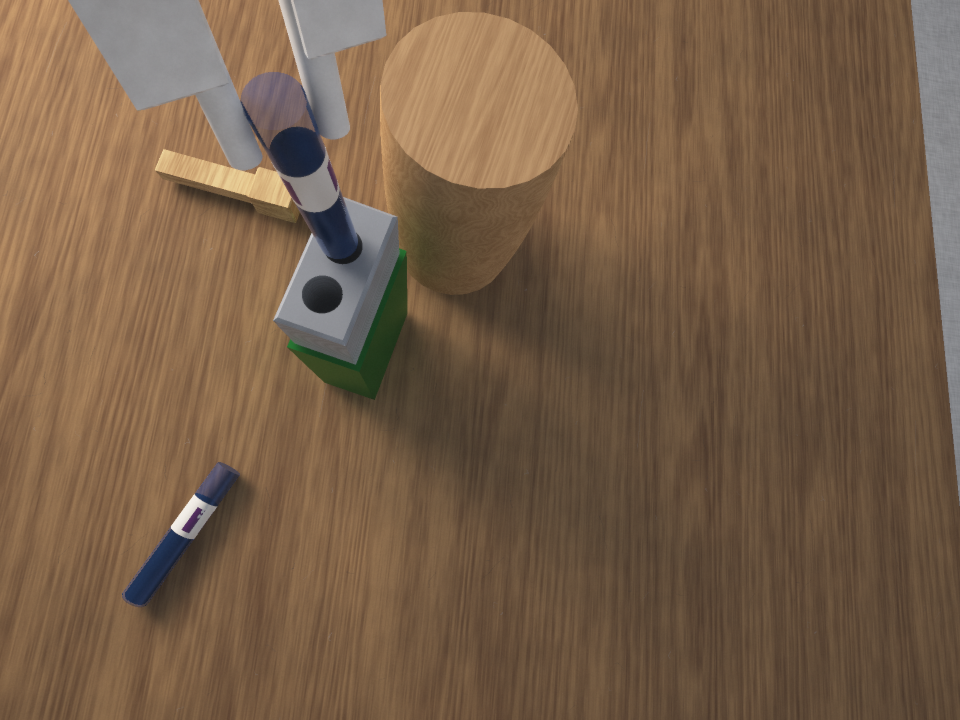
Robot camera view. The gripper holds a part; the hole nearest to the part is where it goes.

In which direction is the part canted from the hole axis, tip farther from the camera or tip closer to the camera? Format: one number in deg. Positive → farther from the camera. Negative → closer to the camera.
1
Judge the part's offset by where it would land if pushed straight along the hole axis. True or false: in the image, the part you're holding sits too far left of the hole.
True
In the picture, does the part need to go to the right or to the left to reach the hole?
It needs to go to the right.
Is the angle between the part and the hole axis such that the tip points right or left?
Right
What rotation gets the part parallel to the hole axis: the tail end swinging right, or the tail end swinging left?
Right
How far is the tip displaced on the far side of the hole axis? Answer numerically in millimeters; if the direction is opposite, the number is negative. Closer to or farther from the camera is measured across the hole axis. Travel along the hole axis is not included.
1.0
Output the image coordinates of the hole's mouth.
[342, 245]
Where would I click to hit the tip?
[339, 242]
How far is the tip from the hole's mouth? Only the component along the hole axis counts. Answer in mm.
1.8 mm
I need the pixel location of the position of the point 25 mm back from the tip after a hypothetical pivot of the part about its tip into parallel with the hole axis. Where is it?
[329, 210]
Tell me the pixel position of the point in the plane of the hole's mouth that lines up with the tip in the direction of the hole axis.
[339, 244]
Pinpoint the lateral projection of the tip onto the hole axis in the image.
[342, 243]
